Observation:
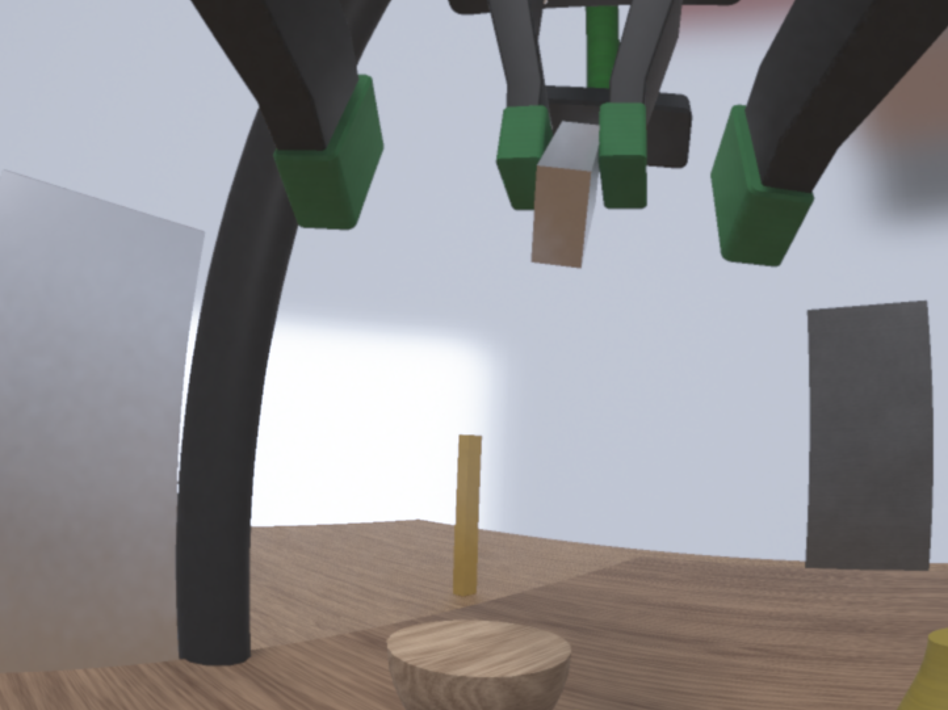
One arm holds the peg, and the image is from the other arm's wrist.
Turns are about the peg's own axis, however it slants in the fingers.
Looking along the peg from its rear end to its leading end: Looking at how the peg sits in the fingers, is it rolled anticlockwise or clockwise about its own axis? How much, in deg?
8° anticlockwise
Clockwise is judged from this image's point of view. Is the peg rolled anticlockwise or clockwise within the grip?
clockwise
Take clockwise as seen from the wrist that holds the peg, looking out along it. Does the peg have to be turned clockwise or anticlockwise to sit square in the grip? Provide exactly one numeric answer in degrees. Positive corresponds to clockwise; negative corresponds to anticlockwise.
8
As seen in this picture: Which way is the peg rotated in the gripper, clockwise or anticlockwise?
clockwise
